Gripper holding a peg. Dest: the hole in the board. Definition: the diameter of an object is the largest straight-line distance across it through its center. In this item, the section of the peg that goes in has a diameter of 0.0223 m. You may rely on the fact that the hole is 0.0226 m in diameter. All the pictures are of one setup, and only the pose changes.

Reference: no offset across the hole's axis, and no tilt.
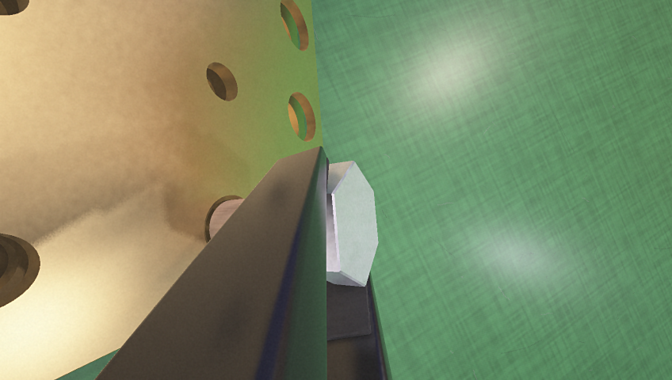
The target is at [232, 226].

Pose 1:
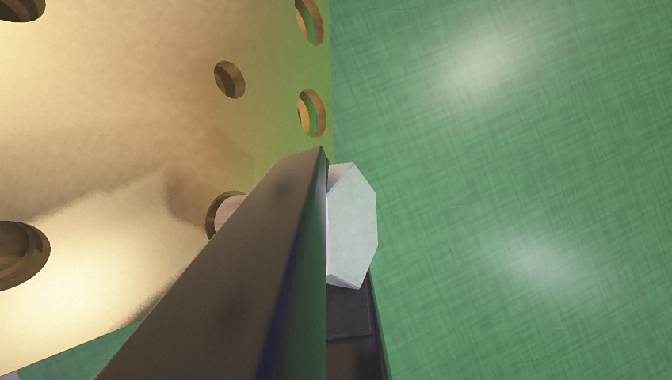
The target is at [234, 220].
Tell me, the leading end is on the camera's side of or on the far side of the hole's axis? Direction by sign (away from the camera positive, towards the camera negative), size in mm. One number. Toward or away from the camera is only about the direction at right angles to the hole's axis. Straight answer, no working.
0
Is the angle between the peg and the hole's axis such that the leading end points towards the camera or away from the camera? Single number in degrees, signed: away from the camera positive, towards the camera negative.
0
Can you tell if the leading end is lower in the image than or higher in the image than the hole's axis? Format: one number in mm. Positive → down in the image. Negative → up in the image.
0

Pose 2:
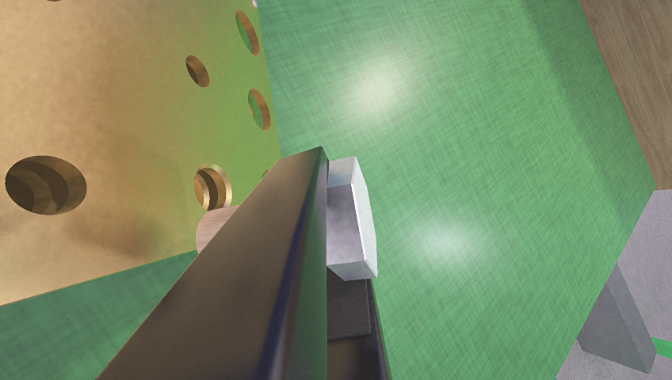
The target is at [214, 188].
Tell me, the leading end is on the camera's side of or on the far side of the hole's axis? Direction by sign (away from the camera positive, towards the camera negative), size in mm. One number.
-27
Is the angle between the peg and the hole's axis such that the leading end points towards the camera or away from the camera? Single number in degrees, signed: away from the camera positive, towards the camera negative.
0
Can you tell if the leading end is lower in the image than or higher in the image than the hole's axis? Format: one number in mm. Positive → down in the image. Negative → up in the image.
21

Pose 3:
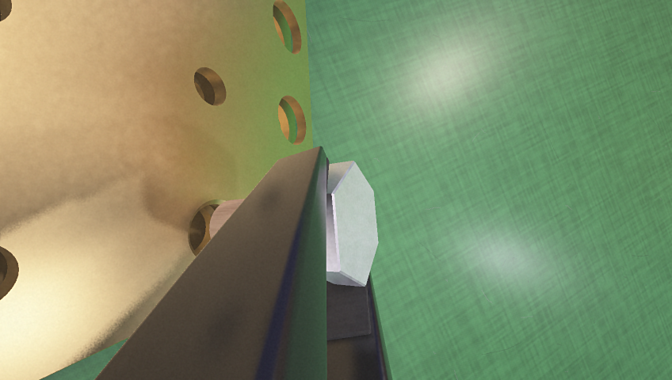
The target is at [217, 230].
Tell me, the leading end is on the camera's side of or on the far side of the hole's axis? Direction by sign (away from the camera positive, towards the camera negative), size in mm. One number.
1
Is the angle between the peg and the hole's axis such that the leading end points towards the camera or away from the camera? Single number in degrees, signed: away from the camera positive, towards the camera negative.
1
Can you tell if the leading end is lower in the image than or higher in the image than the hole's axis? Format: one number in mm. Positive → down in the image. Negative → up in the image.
-2
